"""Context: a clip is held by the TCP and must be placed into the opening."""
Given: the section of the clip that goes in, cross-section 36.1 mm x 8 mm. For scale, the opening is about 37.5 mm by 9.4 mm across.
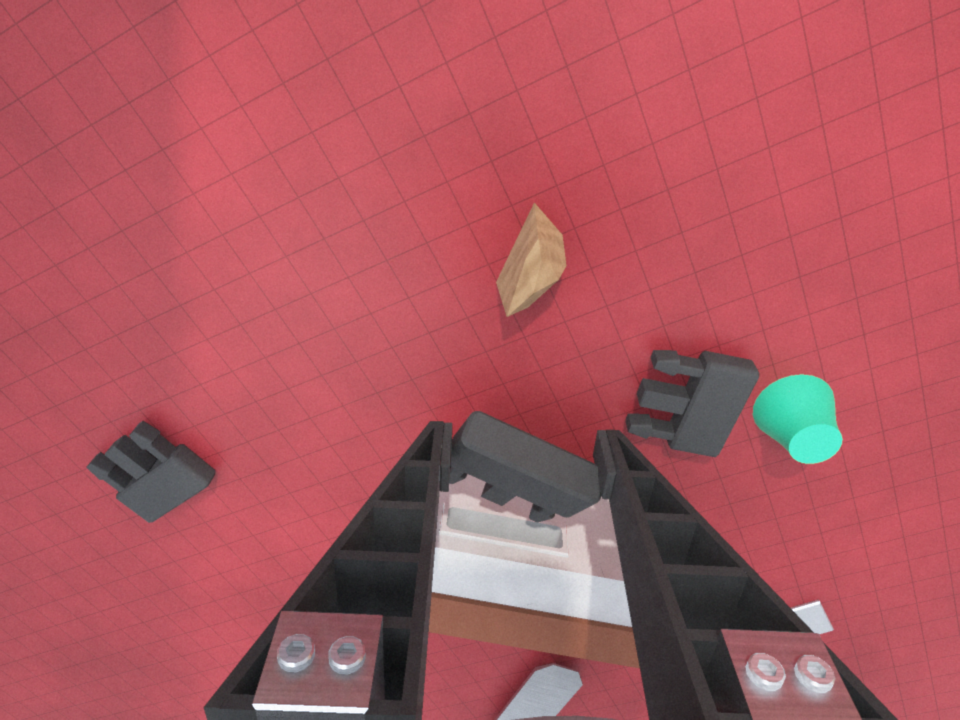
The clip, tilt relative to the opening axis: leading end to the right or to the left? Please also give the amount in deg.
left, 13°
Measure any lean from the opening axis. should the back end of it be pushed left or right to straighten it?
left
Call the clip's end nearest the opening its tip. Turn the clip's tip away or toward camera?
toward
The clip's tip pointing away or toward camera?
away
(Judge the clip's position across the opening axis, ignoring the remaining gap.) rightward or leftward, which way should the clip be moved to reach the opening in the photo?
rightward
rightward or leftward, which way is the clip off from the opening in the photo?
leftward
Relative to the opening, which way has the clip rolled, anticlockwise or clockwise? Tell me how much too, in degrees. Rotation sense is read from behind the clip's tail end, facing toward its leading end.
clockwise, 9°
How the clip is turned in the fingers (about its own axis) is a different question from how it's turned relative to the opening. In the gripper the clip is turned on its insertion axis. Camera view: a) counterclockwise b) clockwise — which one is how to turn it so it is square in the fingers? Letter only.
a
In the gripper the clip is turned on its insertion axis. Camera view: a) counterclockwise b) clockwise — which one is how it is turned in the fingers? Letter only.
b
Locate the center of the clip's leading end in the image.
[494, 490]
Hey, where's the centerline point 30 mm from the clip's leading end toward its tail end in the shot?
[528, 462]
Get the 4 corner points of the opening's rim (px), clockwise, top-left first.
[448, 506], [561, 527], [563, 549], [445, 527]
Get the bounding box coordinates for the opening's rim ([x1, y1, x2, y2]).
[445, 506, 563, 549]
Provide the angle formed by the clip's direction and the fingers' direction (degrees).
59°
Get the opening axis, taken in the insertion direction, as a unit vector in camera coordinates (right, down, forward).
[-0.20, 0.82, 0.53]
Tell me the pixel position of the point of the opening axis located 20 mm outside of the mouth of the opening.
[519, 481]
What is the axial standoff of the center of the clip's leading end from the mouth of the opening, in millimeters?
14.2 mm
